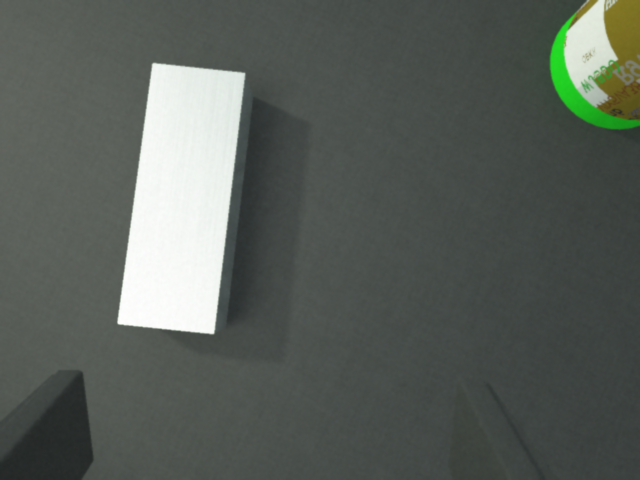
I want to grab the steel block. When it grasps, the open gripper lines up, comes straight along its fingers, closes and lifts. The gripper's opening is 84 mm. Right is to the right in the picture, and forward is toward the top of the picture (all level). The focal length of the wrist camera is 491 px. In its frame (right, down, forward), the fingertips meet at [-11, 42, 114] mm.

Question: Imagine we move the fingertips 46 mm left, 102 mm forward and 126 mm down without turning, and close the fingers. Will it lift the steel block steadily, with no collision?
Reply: No

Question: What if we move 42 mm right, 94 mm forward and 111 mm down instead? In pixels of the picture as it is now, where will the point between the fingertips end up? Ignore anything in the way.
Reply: [383, 145]

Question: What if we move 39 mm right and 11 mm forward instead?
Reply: [439, 372]

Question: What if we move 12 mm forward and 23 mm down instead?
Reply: [279, 352]
